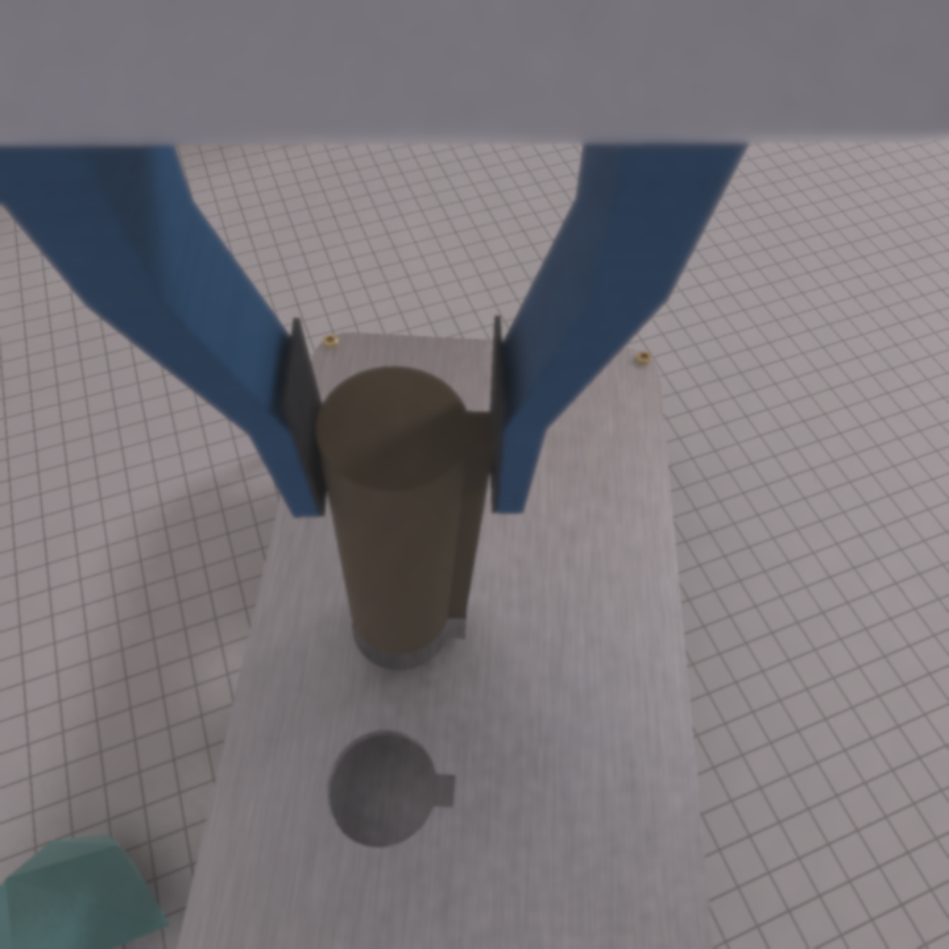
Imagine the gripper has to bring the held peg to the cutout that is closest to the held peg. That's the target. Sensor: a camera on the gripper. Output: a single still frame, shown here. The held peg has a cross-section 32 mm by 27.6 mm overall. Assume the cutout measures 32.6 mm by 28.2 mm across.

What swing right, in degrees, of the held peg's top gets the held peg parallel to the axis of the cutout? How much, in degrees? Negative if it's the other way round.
-3.3

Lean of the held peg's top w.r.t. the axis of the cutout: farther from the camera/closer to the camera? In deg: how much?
1.1° closer

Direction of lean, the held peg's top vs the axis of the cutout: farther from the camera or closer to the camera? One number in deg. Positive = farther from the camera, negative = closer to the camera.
-1.1

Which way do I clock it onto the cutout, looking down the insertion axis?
Clockwise

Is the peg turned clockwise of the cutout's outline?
No.

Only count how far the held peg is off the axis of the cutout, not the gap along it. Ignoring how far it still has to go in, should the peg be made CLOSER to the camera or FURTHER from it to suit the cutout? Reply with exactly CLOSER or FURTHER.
CLOSER

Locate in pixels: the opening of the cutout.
(401, 622)

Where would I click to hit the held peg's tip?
(400, 606)

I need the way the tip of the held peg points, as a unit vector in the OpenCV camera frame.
[-0.07, 0.52, 0.85]

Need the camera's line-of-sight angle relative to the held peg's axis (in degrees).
21.9

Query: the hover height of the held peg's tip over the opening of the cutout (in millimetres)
8

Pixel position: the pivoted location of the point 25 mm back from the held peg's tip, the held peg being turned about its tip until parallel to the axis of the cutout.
(392, 568)

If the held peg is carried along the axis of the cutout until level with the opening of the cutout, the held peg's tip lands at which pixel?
(402, 616)
